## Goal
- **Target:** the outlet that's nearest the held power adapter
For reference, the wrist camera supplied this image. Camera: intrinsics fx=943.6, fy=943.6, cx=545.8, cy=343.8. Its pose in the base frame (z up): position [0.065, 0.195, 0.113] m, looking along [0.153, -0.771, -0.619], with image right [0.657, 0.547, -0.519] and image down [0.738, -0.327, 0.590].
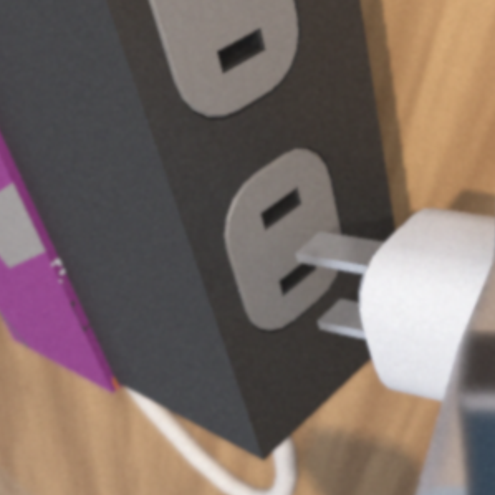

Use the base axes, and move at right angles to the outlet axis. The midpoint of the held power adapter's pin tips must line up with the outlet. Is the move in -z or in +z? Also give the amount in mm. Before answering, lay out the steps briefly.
Move down in the image ≈ -3.8 mm, along [0.43, -0.50, 0.75]
Move away from the camera ≈ -4.4 mm, along [0.49, -0.57, -0.66]
z: -3.8 × 0.75 + -4.4 × -0.66 = 0.1 mm
Answer: +z, 0.1 mm

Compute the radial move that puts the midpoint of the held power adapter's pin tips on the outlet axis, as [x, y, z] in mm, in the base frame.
[-3.8, 4.4, 0.1]

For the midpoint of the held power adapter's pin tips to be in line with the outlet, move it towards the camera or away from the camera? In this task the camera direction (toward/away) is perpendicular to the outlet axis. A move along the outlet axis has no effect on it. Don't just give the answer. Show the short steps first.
Leading end at [317, 280], outlet at [290, 242]
Gap along the axis ≈ 4.2 mm
Pushed straight in, it lands at [297, 272]
Its miss has a component of 18.5 px away from the camera
Scale that way ≈ 4.16 px/mm
Offset = 18.5 / 4.16 = 4.4 mm
Answer: Towards

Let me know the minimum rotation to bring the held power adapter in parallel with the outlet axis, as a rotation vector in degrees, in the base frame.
[4, -5, -7]

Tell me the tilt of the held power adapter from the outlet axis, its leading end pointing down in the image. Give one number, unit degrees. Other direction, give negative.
10

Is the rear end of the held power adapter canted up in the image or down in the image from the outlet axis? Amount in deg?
Up, 10 degrees

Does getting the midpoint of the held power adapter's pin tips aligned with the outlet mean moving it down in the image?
No
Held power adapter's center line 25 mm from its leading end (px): [455, 306]
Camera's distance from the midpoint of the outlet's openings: 15.1 cm
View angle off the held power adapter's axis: 52 degrees
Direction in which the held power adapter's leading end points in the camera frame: [-0.90, -0.18, 0.40]
